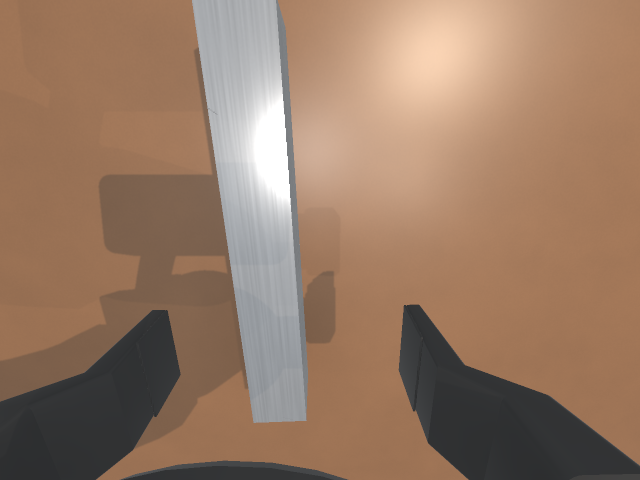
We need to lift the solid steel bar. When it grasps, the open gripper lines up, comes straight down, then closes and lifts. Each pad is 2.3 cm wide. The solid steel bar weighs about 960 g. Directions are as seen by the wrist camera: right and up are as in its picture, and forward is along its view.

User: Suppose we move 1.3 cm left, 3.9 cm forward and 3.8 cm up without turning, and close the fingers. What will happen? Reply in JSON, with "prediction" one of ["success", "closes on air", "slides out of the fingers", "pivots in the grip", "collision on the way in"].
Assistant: {"prediction": "success"}

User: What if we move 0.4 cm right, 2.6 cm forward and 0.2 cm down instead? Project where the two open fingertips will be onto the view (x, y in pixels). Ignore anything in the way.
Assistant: (218, 325) and (394, 321)

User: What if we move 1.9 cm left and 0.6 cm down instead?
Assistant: (112, 361) and (339, 357)

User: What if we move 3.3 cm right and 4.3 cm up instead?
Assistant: (285, 198) and (511, 194)

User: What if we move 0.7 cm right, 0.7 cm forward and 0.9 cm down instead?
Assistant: (207, 365) and (417, 361)
